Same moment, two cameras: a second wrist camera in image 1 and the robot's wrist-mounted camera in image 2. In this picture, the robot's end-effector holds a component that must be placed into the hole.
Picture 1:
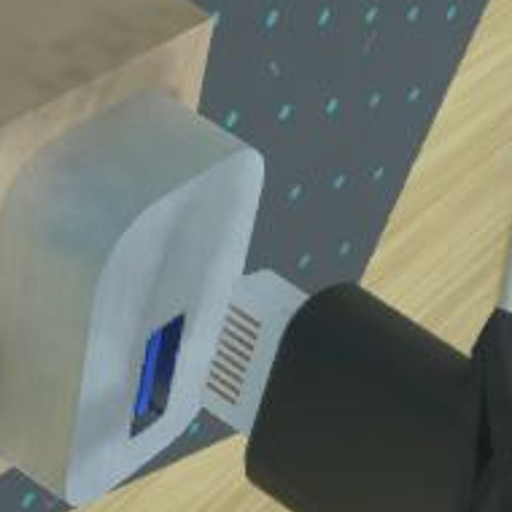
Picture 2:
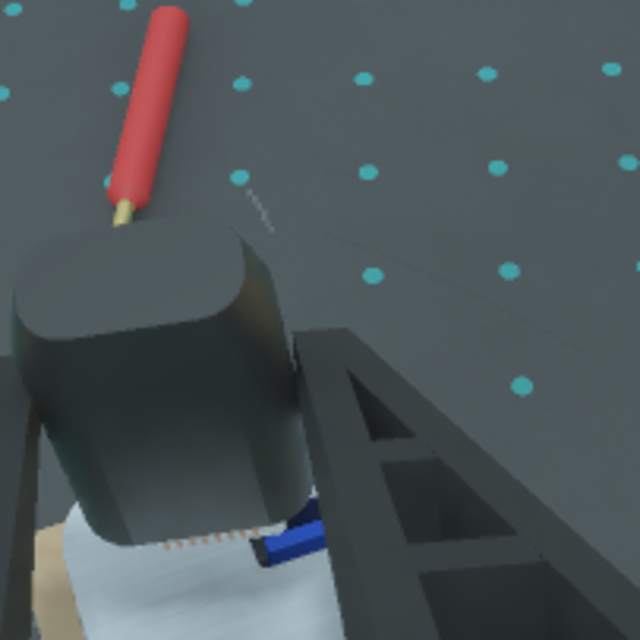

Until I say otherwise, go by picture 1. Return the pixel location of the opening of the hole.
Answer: (156, 376)
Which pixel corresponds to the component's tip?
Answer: (233, 336)
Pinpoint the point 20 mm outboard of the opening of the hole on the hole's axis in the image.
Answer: (332, 493)
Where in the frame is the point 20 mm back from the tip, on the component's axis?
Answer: (408, 456)
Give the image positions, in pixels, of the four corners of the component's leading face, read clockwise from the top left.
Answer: (233, 276), (271, 267), (232, 392), (195, 405)
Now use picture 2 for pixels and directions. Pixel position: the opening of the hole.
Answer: (320, 522)
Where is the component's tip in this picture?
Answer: (210, 517)
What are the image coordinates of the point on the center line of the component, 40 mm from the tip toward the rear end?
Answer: (134, 291)
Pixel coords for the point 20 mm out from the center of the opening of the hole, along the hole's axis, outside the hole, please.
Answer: (308, 391)
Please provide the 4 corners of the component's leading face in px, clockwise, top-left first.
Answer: (135, 501), (280, 479), (287, 533), (139, 555)
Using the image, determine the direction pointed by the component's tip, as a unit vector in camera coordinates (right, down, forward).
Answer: [0.14, 0.66, 0.74]
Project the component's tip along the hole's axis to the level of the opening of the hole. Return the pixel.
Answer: (217, 559)
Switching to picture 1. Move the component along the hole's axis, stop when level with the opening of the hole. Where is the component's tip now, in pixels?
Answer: (171, 296)
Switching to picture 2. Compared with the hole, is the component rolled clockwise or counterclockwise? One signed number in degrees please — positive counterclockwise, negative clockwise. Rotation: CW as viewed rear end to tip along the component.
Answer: -13
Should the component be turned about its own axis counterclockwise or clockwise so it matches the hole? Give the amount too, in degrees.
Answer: Counterclockwise, 13°
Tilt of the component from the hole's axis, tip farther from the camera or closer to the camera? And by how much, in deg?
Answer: Farther, 8°
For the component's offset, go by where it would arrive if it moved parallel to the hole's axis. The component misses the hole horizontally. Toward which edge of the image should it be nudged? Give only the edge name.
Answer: right
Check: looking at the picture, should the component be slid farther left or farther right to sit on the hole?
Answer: Farther right
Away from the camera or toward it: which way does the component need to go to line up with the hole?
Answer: away
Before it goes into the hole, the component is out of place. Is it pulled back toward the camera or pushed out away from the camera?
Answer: Pulled back
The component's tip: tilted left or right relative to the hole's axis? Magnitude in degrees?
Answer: Right, 4°
